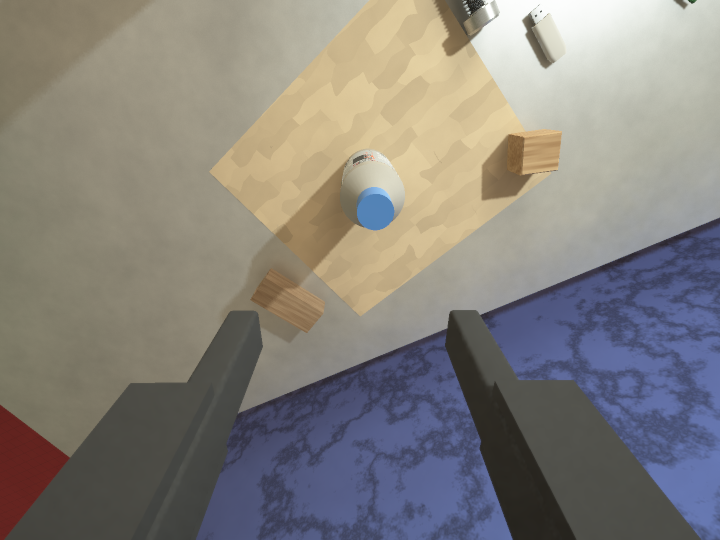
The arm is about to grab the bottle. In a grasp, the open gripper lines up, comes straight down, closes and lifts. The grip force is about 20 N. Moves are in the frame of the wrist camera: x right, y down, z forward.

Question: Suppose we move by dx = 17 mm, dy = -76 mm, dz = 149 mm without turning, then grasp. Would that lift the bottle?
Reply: Yes.
